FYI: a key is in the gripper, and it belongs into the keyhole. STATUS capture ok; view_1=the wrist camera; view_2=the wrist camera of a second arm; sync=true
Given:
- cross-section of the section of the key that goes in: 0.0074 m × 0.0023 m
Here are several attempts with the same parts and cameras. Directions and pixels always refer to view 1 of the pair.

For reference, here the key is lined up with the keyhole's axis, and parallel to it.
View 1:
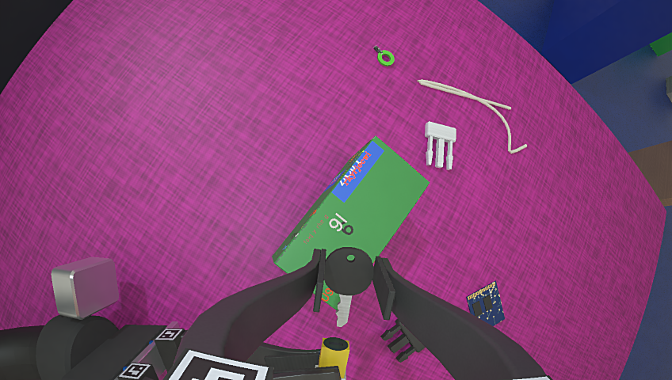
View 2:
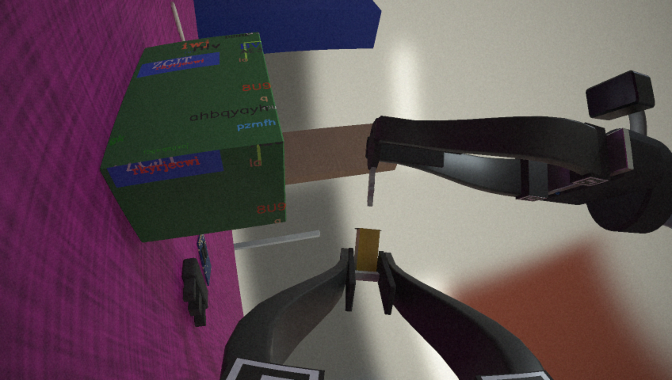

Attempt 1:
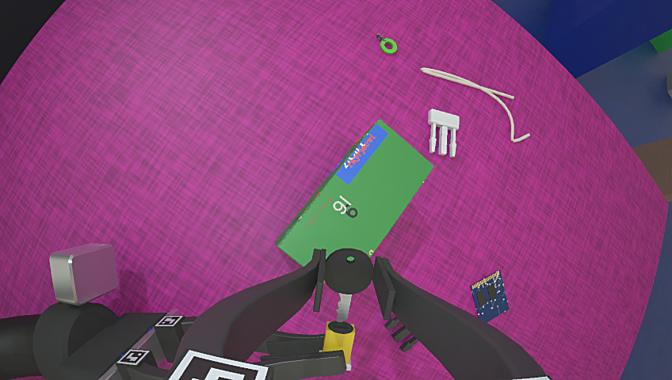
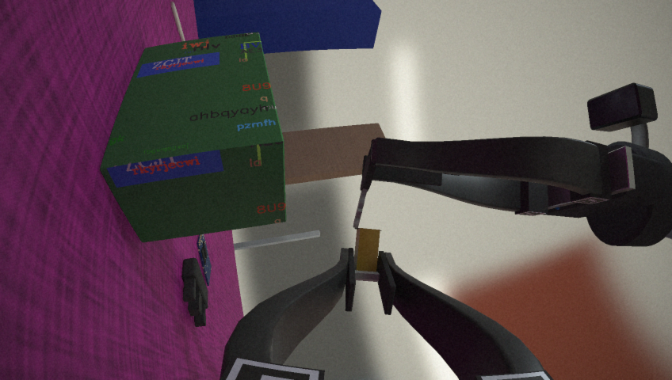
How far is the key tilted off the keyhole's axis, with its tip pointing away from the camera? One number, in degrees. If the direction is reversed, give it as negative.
9
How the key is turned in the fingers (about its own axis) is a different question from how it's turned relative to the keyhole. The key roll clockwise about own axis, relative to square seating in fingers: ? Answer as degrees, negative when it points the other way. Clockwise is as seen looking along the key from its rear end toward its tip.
0
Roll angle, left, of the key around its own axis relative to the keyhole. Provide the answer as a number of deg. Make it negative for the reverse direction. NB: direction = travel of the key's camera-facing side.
0
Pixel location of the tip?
x=339, y=320
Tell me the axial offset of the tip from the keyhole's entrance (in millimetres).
0.3

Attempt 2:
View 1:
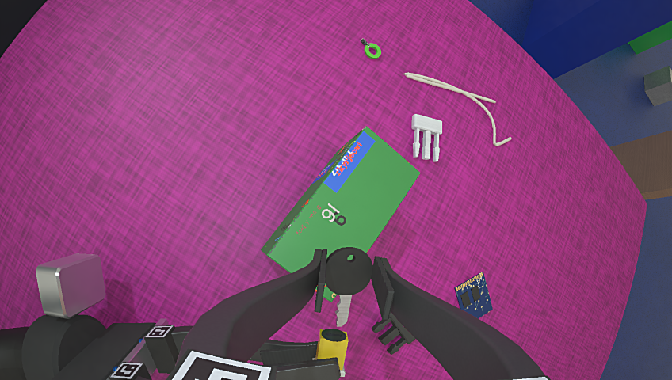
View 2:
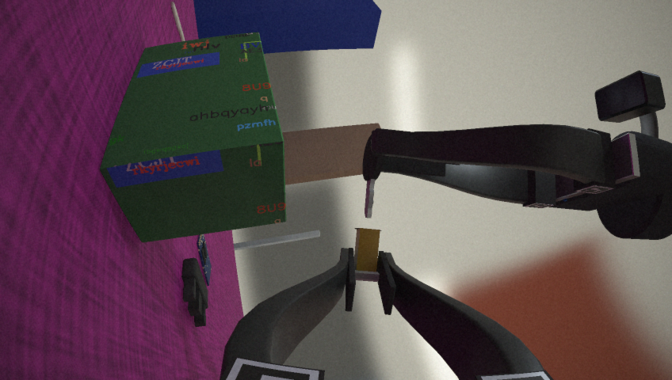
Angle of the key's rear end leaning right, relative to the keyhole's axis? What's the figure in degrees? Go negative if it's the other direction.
0
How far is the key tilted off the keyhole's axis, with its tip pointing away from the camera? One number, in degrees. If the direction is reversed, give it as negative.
0
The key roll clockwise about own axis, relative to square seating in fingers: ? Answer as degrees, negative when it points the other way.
-14
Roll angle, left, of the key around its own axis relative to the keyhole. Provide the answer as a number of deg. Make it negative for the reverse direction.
-10
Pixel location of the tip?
x=338, y=325
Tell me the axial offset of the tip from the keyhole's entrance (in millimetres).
5.9

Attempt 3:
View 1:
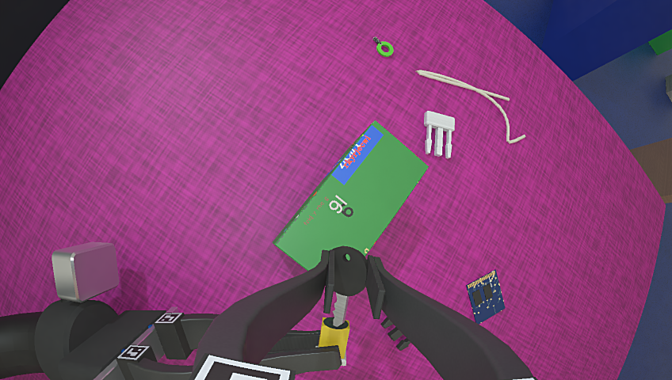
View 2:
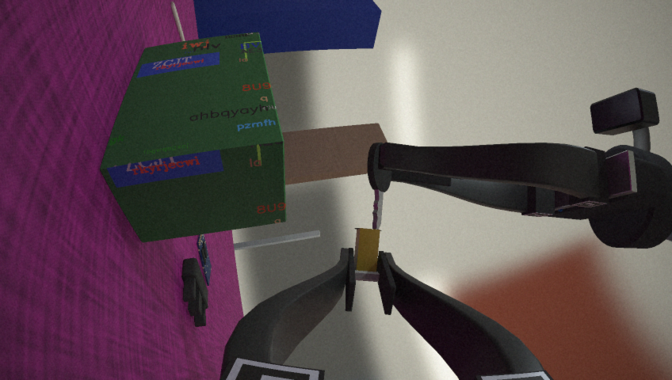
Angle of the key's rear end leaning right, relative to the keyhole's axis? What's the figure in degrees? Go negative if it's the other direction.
0
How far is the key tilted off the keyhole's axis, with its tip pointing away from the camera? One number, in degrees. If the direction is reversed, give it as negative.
0
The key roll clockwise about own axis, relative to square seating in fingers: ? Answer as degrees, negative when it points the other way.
32
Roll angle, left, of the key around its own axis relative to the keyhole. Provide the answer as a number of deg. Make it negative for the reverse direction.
32
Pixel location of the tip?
x=336, y=325
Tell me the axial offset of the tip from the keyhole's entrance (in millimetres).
0.7

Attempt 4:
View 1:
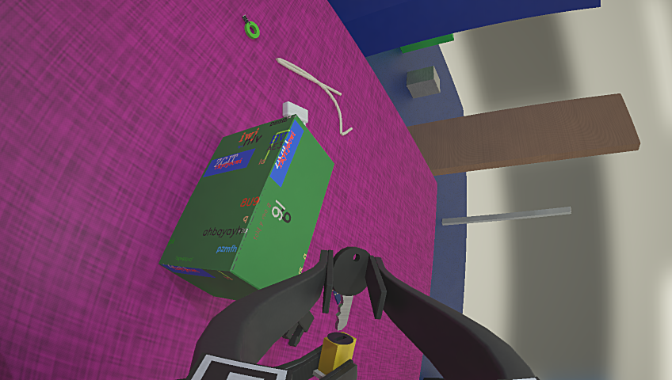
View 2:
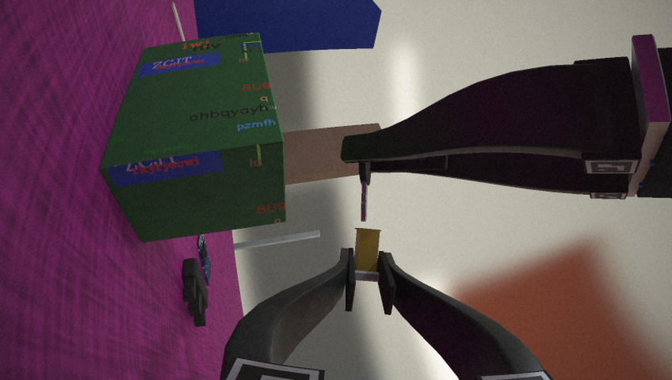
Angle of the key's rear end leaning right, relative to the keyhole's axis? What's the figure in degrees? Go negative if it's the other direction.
2
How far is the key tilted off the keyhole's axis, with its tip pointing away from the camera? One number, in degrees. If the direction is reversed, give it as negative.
-6
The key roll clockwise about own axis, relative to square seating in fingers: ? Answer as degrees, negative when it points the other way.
-32
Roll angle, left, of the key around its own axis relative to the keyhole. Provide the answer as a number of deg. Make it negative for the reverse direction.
15
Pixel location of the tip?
x=338, y=329
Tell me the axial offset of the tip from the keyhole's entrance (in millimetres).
4.0
